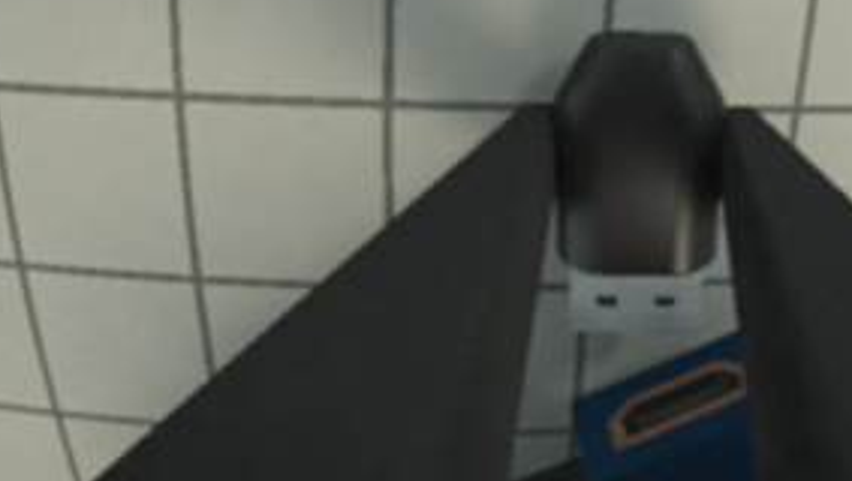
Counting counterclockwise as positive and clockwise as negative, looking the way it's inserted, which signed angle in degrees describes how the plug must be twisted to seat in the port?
12°
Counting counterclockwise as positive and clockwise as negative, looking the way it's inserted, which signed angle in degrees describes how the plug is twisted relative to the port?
-12°
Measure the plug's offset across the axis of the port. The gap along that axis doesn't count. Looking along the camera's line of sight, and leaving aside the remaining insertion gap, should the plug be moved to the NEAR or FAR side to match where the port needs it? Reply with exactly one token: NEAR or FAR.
NEAR
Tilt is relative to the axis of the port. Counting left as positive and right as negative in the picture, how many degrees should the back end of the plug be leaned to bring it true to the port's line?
22°
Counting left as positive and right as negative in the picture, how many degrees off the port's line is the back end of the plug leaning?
-22°
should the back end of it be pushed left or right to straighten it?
left
